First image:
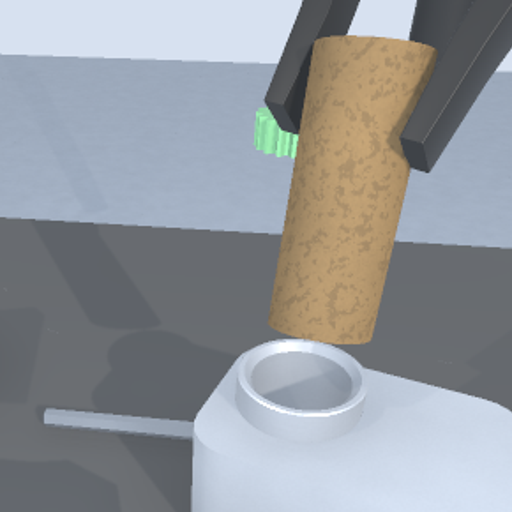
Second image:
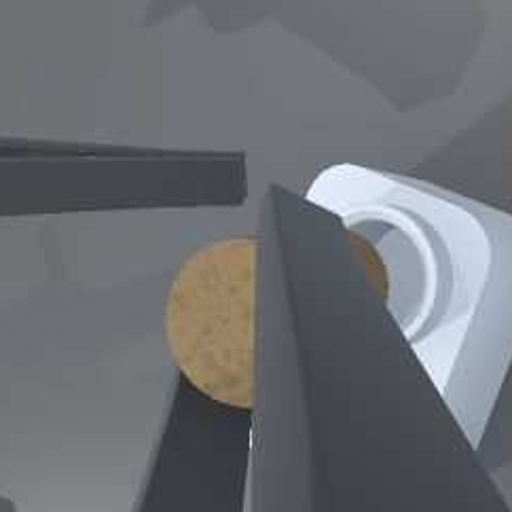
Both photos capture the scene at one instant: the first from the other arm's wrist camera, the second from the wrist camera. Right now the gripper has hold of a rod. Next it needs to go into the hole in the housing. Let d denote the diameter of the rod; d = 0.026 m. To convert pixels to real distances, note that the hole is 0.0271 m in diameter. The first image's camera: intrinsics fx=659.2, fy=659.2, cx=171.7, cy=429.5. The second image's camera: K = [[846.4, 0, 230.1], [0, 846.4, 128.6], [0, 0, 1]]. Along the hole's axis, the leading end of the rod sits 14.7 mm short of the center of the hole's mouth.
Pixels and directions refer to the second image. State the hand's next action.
Tilt the rod's rear end 5° up in the image and 18° away from the camera, pivoting on its tip. Move the rod 2.1 mm up in the image and 1.3 mm toward the camera. Then slide it straight in.
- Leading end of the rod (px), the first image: [319, 329]
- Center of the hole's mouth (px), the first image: [302, 373]
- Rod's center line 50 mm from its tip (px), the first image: [362, 110]
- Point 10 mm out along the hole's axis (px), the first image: [307, 342]
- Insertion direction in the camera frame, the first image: [0.00, 0.76, 0.66]
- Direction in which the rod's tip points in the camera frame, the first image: [-0.11, 0.92, 0.39]
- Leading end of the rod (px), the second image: [331, 284]
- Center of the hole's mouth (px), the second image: [367, 275]
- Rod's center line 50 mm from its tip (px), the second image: [265, 312]
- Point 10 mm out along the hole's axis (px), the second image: [346, 275]
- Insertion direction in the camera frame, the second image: [0.61, 0.14, 0.78]
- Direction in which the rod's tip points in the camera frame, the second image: [0.34, 0.08, 0.94]
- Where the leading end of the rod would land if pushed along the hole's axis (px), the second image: [363, 284]
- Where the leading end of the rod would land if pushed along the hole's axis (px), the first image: [310, 376]
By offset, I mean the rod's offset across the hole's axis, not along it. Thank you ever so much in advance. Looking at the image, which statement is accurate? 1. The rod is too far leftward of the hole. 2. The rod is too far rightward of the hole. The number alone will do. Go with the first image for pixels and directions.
2
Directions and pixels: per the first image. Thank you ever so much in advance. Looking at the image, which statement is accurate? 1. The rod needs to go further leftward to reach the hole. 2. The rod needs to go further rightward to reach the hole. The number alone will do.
1
